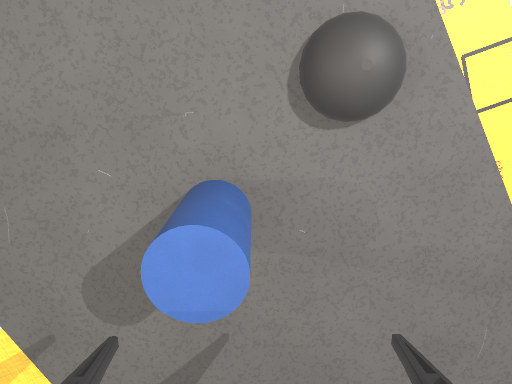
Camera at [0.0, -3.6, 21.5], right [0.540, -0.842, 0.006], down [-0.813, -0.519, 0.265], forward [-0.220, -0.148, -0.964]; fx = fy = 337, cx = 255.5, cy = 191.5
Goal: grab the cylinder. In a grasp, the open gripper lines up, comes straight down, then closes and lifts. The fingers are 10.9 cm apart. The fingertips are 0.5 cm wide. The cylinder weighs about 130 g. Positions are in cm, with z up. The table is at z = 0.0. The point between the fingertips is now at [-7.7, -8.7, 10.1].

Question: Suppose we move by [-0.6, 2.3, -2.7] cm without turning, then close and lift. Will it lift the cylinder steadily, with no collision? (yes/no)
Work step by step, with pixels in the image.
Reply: Open fingertips: [90, 287] and [322, 285]
Their height above the table: 7.4 cm
Way in: clear.
The fingers overlap it by 0.8 cm from their tips.
Width at the pads: 4.4 cm
Once gripped, the pads press on it about 20° from head-on.
Weight: about 130 g
Center of mass: [207, 238], 1.0 cm horizontally from the middle of where it's gripped
The pads can hold that.
Answer: yes

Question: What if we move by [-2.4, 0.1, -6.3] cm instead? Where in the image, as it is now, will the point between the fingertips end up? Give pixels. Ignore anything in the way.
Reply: [231, 295]

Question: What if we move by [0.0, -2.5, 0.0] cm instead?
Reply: [306, 367]

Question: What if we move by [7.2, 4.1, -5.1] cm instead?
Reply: [263, 119]

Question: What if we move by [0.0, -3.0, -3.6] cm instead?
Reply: [304, 319]
